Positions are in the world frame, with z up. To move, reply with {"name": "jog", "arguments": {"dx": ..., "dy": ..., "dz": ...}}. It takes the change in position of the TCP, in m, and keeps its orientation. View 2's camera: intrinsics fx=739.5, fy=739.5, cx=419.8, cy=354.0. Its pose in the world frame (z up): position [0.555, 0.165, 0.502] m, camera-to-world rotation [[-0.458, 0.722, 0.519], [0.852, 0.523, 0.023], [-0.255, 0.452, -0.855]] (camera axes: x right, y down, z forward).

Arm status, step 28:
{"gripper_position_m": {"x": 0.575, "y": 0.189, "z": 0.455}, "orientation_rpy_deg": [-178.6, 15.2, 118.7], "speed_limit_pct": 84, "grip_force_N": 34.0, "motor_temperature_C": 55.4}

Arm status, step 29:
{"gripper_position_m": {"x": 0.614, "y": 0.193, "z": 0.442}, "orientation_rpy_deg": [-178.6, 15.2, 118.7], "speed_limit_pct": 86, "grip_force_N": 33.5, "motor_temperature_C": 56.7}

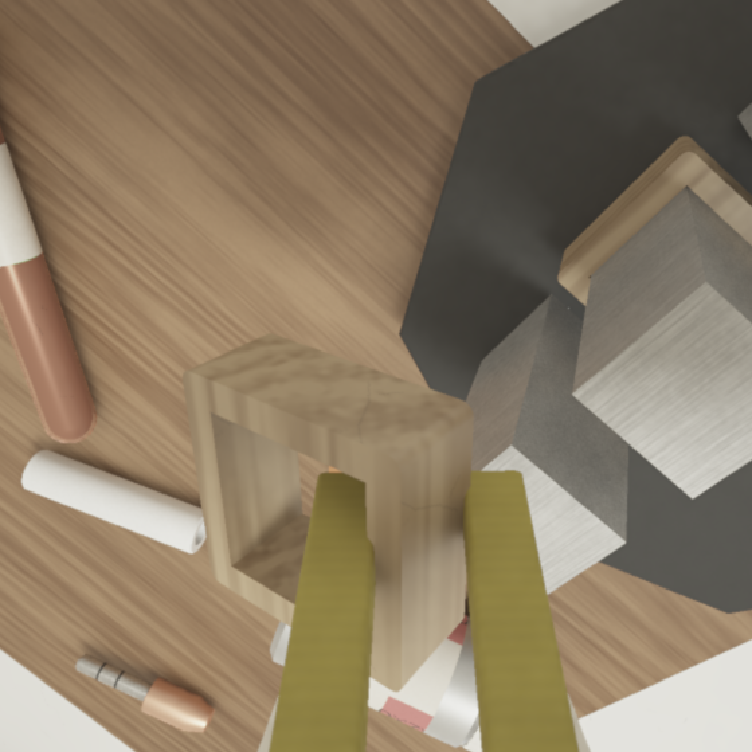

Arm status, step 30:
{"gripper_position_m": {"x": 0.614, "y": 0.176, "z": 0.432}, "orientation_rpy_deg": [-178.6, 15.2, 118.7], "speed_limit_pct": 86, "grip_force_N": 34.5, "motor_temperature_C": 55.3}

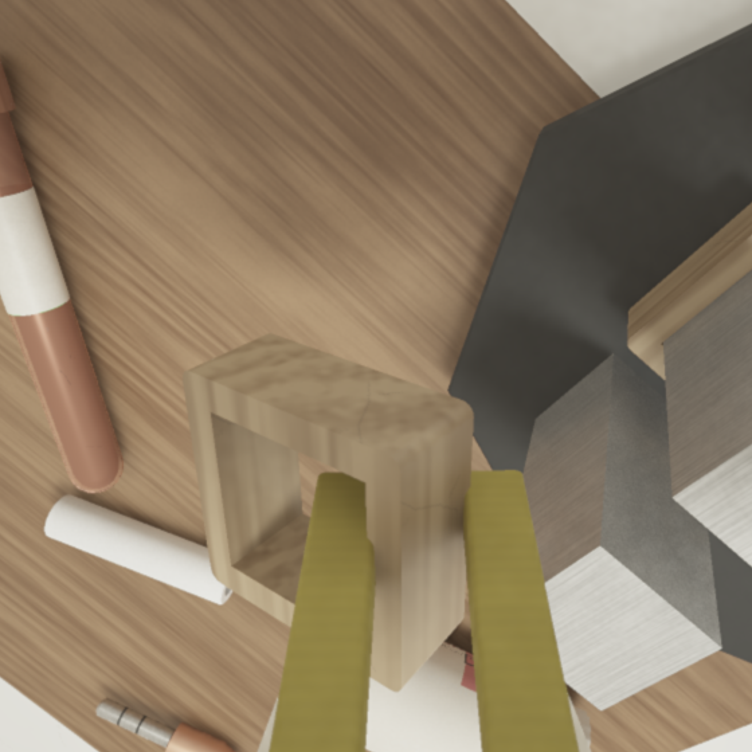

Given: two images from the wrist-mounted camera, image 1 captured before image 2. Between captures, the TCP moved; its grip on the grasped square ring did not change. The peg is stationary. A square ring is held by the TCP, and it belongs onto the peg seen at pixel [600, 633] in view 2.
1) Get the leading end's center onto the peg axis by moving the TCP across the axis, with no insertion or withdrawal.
{"name": "jog", "arguments": {"dx": 0.008, "dy": 0.042, "dz": 0.000}}
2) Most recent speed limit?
86%
